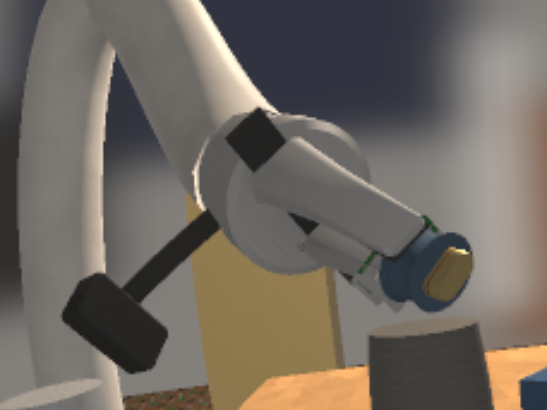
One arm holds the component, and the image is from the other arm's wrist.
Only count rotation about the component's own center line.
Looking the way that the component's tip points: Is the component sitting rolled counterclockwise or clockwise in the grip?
Clockwise
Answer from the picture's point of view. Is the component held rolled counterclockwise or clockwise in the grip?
Counterclockwise
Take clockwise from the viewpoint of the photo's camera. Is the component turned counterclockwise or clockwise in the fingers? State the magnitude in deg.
5.0° counterclockwise
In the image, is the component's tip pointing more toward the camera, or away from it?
Toward
